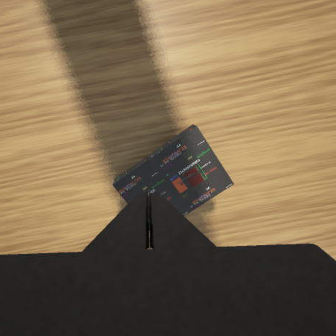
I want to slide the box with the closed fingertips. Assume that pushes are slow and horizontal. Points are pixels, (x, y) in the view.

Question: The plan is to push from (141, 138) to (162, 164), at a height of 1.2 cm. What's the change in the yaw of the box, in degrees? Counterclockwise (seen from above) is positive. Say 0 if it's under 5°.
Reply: 0
